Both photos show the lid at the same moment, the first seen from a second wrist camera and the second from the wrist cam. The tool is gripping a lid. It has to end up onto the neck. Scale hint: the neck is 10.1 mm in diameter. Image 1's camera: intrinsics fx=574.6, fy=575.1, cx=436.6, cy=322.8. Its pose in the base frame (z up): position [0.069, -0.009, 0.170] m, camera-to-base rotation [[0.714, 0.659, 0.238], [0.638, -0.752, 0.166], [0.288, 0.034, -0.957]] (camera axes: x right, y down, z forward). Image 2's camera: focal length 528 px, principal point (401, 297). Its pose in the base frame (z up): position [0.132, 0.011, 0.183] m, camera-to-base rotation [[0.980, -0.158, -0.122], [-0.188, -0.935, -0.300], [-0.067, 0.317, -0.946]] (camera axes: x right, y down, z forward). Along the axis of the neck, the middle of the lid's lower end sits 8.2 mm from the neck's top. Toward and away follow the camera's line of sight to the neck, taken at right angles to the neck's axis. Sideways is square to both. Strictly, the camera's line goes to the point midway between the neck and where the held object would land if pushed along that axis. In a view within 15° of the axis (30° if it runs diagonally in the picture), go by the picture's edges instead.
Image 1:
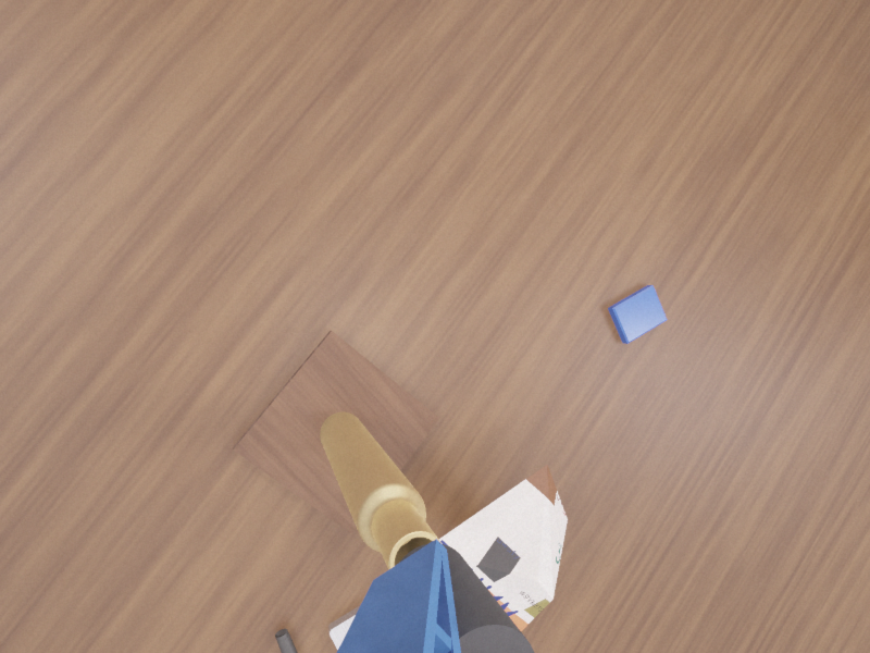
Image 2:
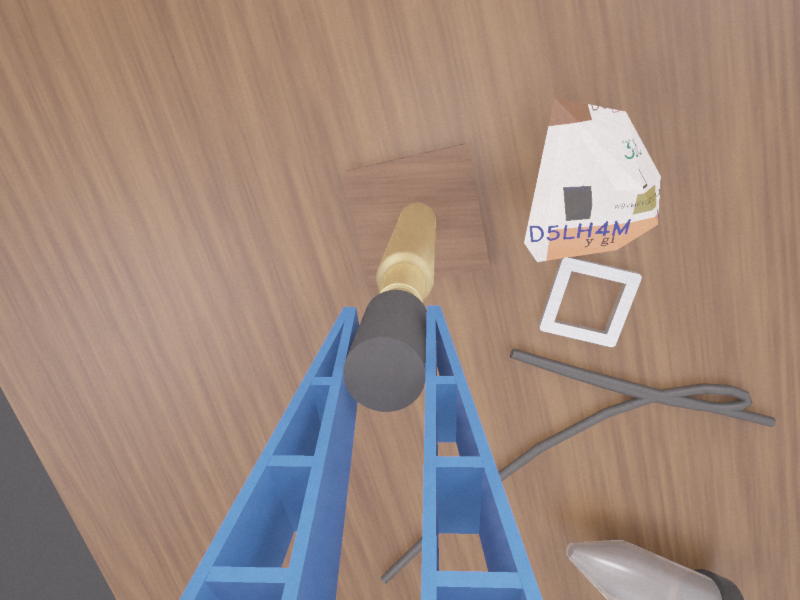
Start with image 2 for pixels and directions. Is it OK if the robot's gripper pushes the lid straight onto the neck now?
Yes. It's lined up and straight, so push it straight on.
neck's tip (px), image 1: (417, 560)
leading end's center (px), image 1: (429, 583)
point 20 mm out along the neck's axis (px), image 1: (453, 621)
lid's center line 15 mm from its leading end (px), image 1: (460, 635)
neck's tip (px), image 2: (399, 305)
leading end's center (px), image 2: (396, 320)
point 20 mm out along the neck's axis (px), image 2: (391, 342)
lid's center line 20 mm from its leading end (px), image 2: (387, 362)
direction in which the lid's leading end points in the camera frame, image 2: [0.07, -0.32, 0.95]
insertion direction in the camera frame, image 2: [0.07, -0.32, 0.95]
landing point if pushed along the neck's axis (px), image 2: (399, 306)
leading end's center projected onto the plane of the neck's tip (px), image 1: (416, 561)
